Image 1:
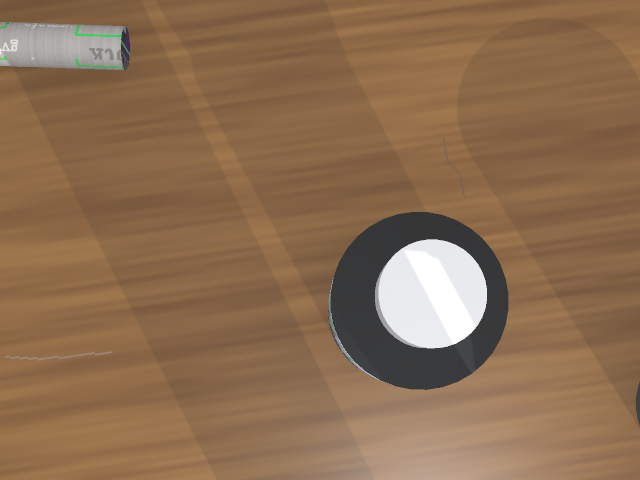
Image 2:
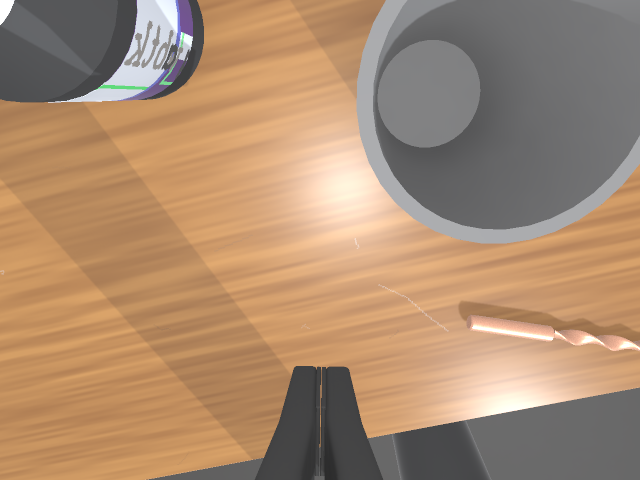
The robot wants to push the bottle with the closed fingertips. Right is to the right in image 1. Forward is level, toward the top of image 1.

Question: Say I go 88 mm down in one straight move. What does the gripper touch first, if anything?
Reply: The table
